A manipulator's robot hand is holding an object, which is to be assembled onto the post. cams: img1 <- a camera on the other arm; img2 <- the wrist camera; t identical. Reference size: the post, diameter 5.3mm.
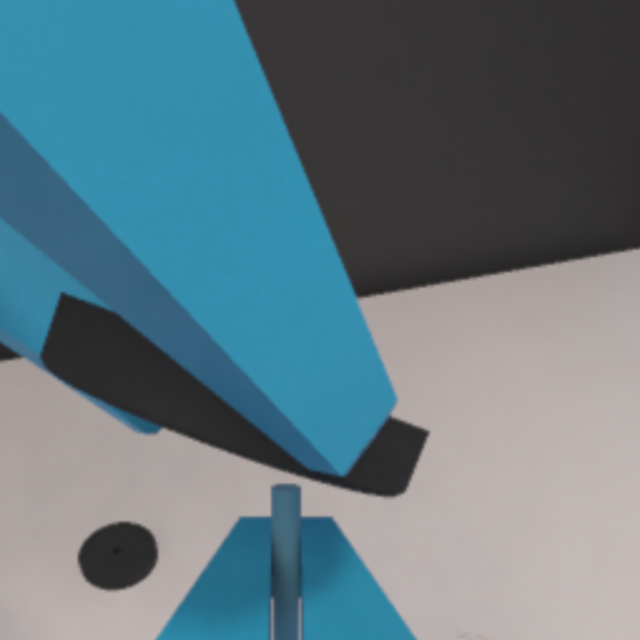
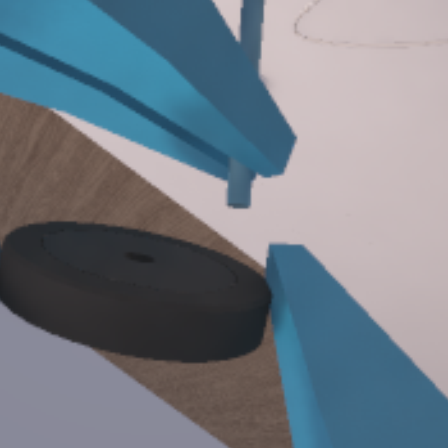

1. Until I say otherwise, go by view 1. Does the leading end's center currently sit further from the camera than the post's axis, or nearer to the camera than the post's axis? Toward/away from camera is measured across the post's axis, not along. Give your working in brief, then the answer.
View 1: leading end at [226, 426], post at [286, 487]
View 2: leading end at [139, 257], post at [238, 206]
Let g be the gap along the axis, d the offset away from view 1's camera, and s the offset to the right in view 1
s ≈ -9.0 mm
In view 1 it looks 8.1 mm out along the axis: 0.97 g + 0.26 d + 0.01 s = 8.1
In view 2 it looks -17.5 mm across the axis (right is positive): 0.82 d - 0.58 s = -17.5
Solving: g = 15.9 mm, d = -27.7 mm
So: nearer

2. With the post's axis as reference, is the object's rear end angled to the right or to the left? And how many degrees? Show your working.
Leading end at [226, 426]
10 mm back along its center line: [252, 356]
If it were straight, that would be at [225, 352]
The difference has a component of 26.7 px to the right
At about 7.52 px/mm, that's 26.7 / 7.52 = 3.6 mm
Its rear end leans asin(3.6 / 10) = 21° that way, so its leading end points to the left
So: right, 21°

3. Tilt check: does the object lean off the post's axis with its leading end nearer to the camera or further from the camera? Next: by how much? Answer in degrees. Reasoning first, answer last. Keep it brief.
If it were straight, the object would be seen about 80° from end-on
It's seen about 84° from end-on
Its rear end leans 84 - 80 = 4° further from the camera, so its leading end points nearer to the camera
So: nearer, 4°
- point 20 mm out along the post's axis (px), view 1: [286, 375]
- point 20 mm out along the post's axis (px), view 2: [231, 298]
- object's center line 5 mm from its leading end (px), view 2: [134, 283]
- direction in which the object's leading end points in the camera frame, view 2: [0.19, -0.97, -0.12]
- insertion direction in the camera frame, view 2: [0.10, -0.97, 0.24]
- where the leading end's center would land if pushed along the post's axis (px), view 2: [148, 174]
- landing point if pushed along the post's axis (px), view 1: [228, 539]

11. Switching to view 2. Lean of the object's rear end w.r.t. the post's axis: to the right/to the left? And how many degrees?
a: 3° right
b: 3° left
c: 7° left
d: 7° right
c

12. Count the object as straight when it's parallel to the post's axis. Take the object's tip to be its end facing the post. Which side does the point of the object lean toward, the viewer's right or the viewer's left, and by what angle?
The viewer's right, 7°
